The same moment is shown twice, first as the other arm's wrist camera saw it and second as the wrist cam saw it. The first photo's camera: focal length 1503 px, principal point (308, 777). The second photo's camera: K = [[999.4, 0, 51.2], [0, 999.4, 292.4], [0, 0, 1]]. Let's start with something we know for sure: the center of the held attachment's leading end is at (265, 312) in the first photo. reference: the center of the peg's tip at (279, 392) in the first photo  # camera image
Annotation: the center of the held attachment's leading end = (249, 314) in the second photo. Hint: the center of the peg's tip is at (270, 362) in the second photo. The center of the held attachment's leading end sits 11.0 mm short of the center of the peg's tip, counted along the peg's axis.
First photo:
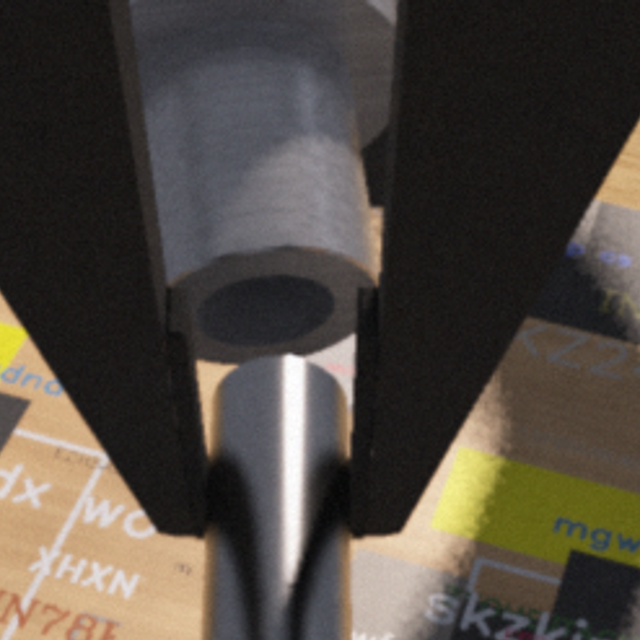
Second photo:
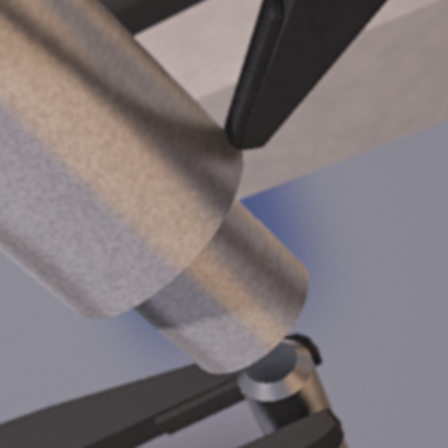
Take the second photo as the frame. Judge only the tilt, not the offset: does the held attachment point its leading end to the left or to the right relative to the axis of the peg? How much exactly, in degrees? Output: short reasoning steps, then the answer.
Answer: Leading end at (249, 314)
50 mm back along its center line: (29, 112)
If it were straight, that would be at (138, 69)
The difference has a component of 120.9 px to the left
At about 7.37 px/mm, that's 120.9 / 7.37 = 16.4 mm
Its back end leans asin(16.4 / 50) = 19° that way, so its leading end points to the right
Answer: 19 deg right

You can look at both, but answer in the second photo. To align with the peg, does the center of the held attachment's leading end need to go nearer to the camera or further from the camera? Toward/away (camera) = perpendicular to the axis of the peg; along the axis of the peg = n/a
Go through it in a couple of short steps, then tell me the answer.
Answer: The second photo: leading end at (249, 314), peg at (270, 362)
The first photo: leading end at (265, 312), peg at (279, 392)
Let g be the gap along the axis, d the offset away from the second photo's camera, and s the offset to the right in the second photo
s ≈ 0.1 mm
In the second photo it looks 8.4 mm out along the axis: 0.66 g + 0.75 d = 8.4
In the first photo it looks -1.5 mm across the axis (right is positive): -0.99 d - 0.11 s = -1.5
Solving: g = 11.0 mm, d = 1.5 mm
Answer: Nearer

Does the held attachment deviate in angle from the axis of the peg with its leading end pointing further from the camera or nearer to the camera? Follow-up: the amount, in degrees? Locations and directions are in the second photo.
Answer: 11 deg nearer
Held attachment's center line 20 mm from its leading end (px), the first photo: (241, 132)
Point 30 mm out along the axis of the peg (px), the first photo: (282, 189)
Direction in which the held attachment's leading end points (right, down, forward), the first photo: [0.13, 0.97, -0.19]
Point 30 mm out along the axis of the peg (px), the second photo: (215, 239)
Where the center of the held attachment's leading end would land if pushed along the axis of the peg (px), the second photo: (268, 355)
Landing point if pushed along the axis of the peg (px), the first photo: (264, 391)
